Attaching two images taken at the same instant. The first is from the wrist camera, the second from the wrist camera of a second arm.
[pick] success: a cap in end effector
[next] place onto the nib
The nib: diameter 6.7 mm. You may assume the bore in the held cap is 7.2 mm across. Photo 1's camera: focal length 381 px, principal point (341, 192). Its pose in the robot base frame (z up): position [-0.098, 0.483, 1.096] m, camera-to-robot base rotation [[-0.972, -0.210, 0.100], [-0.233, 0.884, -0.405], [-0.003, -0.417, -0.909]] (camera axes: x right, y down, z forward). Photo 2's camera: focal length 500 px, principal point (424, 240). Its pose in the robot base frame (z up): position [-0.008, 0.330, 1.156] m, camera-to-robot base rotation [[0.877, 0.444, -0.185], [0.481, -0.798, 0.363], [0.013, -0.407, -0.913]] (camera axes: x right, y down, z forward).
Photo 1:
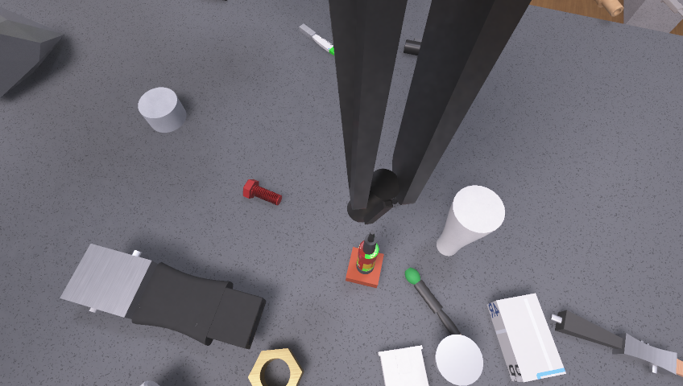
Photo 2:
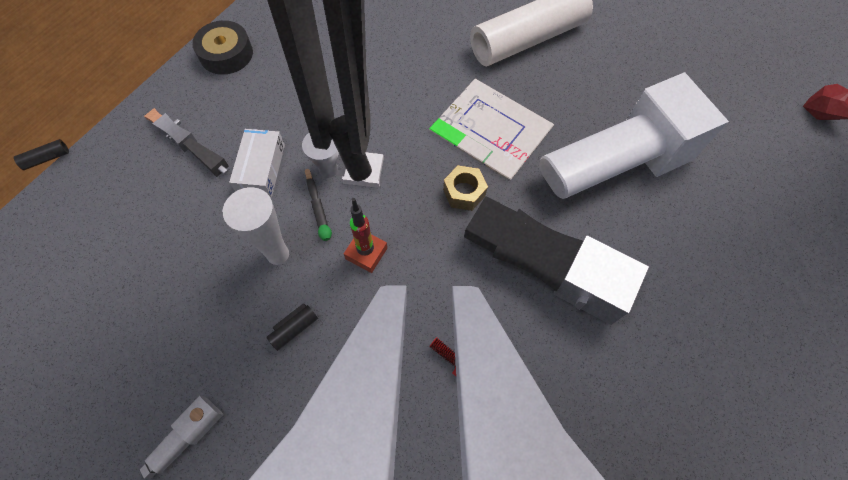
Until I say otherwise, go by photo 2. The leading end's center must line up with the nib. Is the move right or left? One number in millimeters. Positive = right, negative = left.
-6.3
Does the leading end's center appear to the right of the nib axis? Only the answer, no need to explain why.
yes
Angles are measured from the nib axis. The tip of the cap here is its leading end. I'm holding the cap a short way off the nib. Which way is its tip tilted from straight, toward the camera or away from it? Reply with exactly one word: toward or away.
toward
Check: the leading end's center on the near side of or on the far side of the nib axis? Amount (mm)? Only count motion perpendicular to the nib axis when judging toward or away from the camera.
3.2 mm to the near side
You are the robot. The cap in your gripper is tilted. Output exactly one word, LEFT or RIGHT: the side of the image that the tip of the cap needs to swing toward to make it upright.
LEFT
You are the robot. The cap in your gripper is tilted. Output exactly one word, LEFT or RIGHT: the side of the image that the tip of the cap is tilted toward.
RIGHT
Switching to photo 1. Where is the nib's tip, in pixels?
(372, 232)
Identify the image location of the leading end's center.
(359, 209)
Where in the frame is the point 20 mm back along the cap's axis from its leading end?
(375, 193)
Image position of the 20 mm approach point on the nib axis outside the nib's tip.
(375, 217)
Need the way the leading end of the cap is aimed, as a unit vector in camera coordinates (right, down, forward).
[-0.23, 0.32, 0.92]
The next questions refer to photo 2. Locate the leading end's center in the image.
(360, 172)
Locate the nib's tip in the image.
(353, 199)
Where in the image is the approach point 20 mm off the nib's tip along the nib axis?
(348, 179)
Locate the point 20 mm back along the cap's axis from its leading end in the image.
(347, 142)
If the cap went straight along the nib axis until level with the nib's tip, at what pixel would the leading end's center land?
(366, 202)
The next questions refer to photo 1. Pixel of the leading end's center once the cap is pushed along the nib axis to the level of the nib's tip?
(357, 232)
